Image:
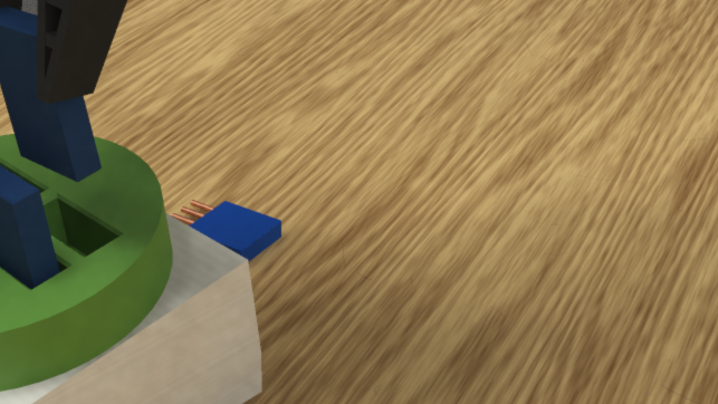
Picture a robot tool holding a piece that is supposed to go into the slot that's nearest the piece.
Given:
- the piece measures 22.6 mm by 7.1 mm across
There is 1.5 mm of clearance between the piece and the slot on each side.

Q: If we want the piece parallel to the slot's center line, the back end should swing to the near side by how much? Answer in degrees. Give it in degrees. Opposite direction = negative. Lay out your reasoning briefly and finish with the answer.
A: If it were straight, the piece would be seen about 59° from end-on
It's seen about 63° from end-on
Its back end leans 63 - 59 = 4° to the far side, so its leading end points to the near side
So: +4
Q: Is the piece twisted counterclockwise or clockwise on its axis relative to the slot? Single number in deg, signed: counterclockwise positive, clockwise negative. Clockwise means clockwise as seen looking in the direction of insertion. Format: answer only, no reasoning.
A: +1
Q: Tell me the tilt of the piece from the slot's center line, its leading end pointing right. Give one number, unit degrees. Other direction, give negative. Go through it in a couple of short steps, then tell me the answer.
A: Leading end at (60, 163)
30 mm back along its center line: (28, 46)
If it were straight, that would be at (33, 48)
The difference has a component of 4.4 px left
At about 4.6 px/mm, that's 4.4 / 4.6 = 1.0 mm
Its back end leans asin(1.0 / 30) = 2° that way, so its leading end points right
So: +2
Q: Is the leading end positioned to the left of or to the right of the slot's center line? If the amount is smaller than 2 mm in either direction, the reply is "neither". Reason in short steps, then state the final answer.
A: Leading end at (60, 163), slot at (69, 223)
Gap along the axis ≈ 17.0 mm
Pushed straight in, it lands at (74, 223)
Its miss has a component of 4.8 px right
Scale that way ≈ 4.22 px/mm
Offset = 4.8 / 4.22 = 1.1 mm
So: neither
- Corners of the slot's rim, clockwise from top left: (22, 214), (56, 195), (119, 233), (84, 255)
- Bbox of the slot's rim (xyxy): [22, 195, 119, 255]
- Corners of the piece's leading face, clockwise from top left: (24, 157), (44, 146), (98, 170), (77, 182)
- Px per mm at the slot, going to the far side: 2.4
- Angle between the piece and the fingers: 17°
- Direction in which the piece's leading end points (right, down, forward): [0.20, 0.87, 0.46]
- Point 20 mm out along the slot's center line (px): (53, 153)
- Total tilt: 4°
